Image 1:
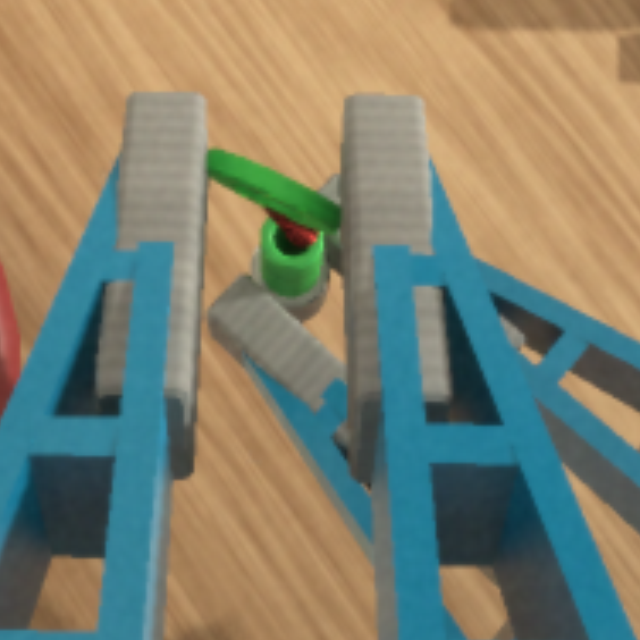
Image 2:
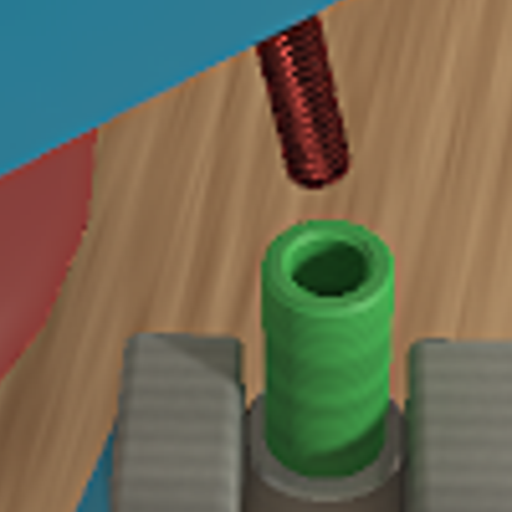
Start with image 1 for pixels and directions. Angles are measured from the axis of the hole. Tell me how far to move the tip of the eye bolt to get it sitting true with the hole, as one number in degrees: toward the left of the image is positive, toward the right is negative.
8.3°
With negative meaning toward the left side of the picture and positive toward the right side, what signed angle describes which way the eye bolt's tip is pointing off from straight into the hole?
+8.3°
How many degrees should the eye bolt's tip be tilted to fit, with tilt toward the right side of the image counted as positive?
-8.3°
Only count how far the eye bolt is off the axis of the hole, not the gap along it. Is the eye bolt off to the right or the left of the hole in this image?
The right
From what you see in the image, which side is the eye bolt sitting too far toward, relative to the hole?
The right
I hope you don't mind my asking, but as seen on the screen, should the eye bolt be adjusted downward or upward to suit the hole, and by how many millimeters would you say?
Upward, 2.2 mm
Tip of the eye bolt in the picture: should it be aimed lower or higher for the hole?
lower
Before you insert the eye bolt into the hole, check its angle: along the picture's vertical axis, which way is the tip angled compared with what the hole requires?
Up
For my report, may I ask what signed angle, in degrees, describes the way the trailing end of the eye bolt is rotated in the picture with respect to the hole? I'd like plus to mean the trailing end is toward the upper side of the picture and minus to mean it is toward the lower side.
-6.4°
